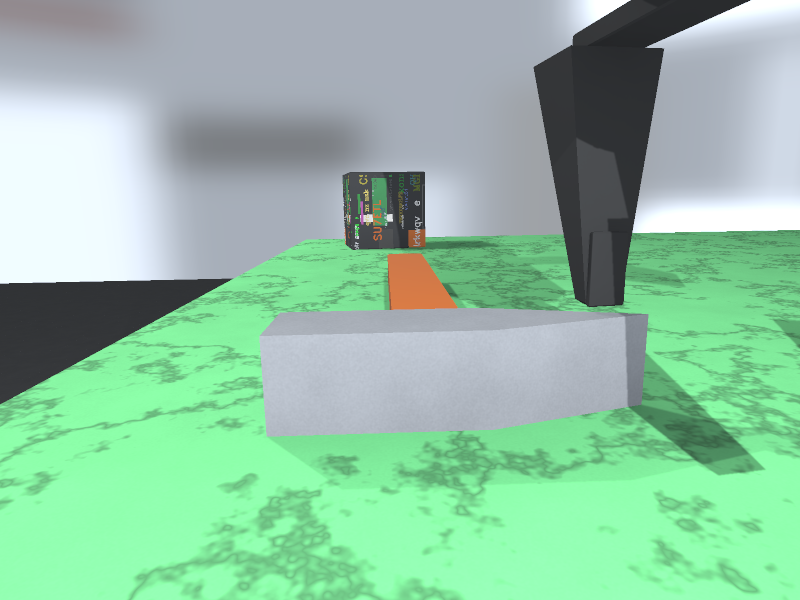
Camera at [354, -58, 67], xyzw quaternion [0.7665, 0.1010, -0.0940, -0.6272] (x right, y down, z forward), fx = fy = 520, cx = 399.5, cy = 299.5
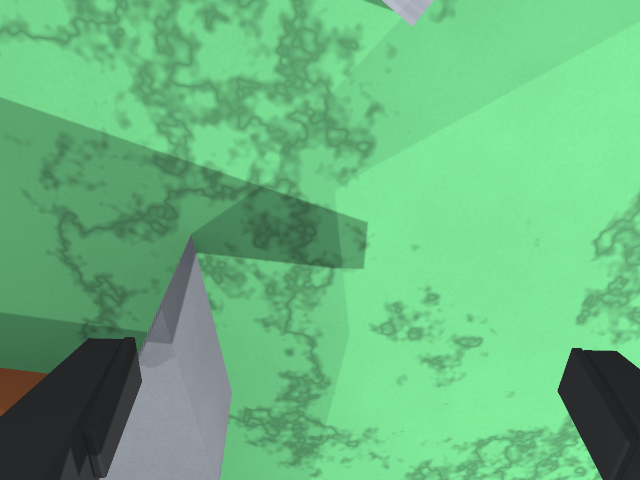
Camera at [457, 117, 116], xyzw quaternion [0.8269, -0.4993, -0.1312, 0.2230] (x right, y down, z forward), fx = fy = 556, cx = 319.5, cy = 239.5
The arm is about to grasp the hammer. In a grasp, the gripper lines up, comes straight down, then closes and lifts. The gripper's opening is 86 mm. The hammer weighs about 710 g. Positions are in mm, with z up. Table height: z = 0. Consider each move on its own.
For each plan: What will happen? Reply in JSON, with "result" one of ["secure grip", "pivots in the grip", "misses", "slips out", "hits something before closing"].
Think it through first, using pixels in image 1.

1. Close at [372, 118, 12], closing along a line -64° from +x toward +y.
Open fingertips: [541, 329] and [691, 413]
Their height above the table: 12 mm
Way in: clear.
The fingers overlap it by 18 mm from their tips.
Width at the pads: 8 mm
Once gripped, the pads press on it about 15° from head-on.
Weight: about 710 g
Center of mass: [422, 352], 61 mm horizontally from the middle of where it's gripped
That's more twist than the pads can resist.
Answer: {"result": "pivots in the grip"}

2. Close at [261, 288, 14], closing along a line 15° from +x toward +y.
Open fingertips: [346, 273] and [469, 271]
Their height above the table: 14 mm
Way in: clear.
The fingers overlap it by 8 mm from their tips.
Width at the pads: 26 mm
Once gripped, the pads press on it head-on.
Weight: about 710 g
Center of mass: [422, 352], 187 mm horizontally from the middle of where it's gripped
That's more twist than the pads can resist.
Answer: {"result": "pivots in the grip"}
